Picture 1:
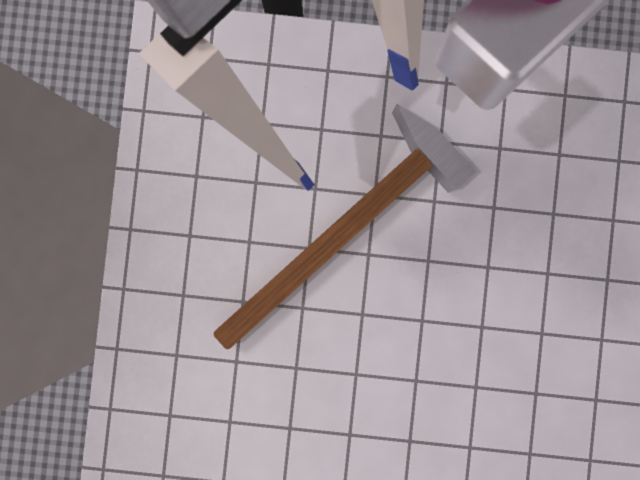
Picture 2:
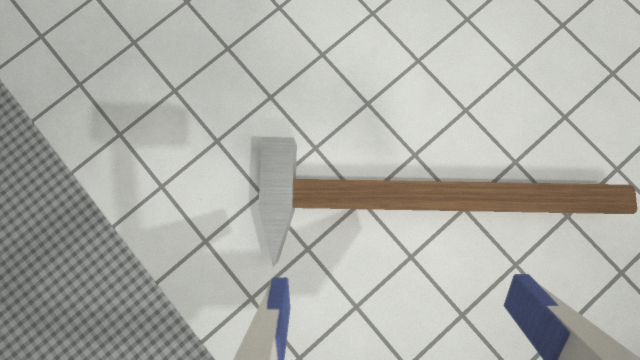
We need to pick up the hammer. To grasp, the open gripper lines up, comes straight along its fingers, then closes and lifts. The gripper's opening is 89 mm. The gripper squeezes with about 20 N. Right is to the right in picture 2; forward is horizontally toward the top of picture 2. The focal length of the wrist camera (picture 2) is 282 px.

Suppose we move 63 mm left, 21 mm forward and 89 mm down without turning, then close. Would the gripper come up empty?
No.

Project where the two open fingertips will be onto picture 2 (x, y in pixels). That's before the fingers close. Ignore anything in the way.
(218, 228) and (339, 226)

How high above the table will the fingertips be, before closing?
11 mm

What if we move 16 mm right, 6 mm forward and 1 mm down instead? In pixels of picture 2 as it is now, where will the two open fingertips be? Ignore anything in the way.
(327, 277) and (543, 274)

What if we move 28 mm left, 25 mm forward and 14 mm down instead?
(233, 228) and (423, 225)

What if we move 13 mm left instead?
(256, 292) and (474, 290)
